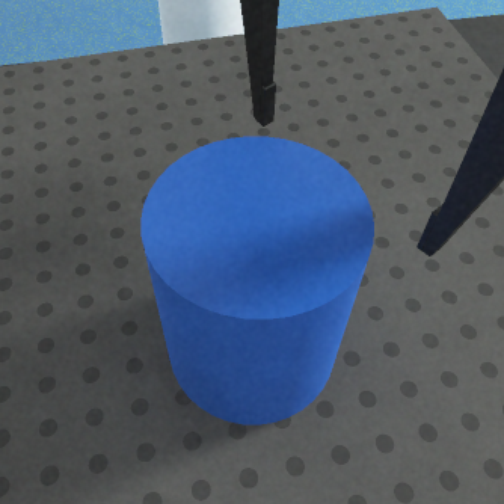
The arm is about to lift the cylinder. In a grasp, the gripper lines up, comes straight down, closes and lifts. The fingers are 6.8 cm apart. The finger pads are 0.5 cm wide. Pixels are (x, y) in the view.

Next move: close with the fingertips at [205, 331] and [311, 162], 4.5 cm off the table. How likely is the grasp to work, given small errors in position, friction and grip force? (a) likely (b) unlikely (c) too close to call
b
